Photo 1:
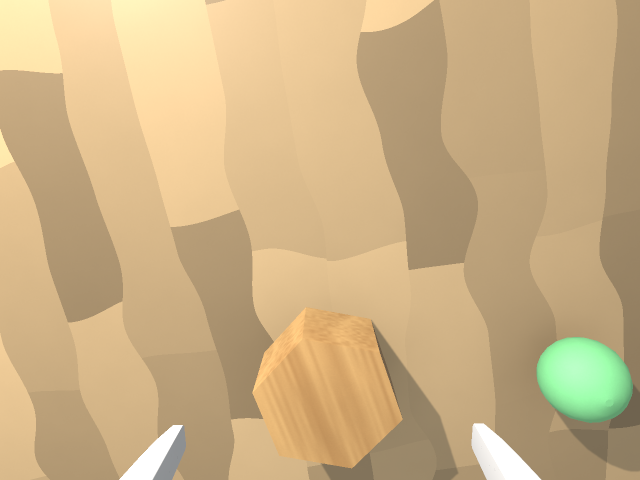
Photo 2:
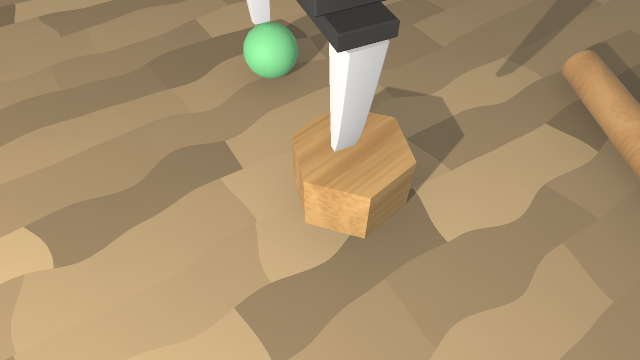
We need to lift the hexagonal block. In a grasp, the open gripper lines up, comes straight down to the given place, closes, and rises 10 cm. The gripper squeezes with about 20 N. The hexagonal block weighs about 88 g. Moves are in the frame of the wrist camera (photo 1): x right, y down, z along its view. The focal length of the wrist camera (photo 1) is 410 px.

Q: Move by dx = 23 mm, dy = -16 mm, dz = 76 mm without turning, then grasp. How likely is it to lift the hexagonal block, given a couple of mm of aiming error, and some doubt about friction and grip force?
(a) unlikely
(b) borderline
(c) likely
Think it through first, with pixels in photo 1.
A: Open fingertips: (278, 332) and (461, 331)
Their height above the table: 24 mm
Way in: clear.
The fingers overlap it by 16 mm from their tips.
They only catch its edge, so the first finger pushes it aside.
Answer: a

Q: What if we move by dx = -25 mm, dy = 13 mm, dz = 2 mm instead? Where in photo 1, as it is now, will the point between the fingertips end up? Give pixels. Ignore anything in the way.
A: (252, 470)

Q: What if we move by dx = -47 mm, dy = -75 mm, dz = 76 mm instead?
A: (233, 216)

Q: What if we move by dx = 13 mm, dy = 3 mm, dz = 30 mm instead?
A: (358, 407)

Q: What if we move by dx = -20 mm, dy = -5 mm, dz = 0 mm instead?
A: (267, 418)

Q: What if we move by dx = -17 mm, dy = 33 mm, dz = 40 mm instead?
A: (285, 468)

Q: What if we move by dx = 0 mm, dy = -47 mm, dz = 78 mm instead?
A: (324, 272)

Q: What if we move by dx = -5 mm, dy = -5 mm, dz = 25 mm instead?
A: (313, 392)
